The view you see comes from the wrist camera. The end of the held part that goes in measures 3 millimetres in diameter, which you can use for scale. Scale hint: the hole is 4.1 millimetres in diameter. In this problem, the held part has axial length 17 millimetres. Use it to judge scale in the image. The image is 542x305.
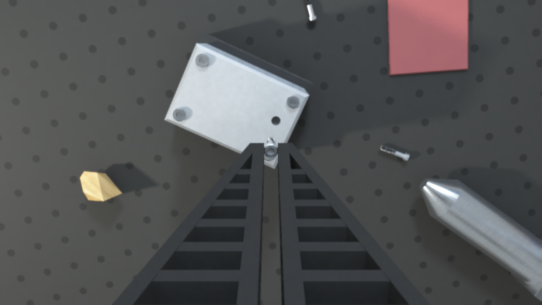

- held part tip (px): (271, 141)
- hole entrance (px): (275, 120)
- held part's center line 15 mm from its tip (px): (271, 149)
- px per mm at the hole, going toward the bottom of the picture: 2.2
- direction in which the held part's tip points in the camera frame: [0.00, -0.22, 0.98]
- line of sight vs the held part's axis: 11 degrees
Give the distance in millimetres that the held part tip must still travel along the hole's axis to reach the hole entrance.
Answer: Hard to tell when looking along the axis: probably 27 to 51 mm. A side view would help.
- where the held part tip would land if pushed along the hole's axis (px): (271, 123)
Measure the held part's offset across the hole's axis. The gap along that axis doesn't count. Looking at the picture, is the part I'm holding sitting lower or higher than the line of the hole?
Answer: lower
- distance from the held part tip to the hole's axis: 2 mm
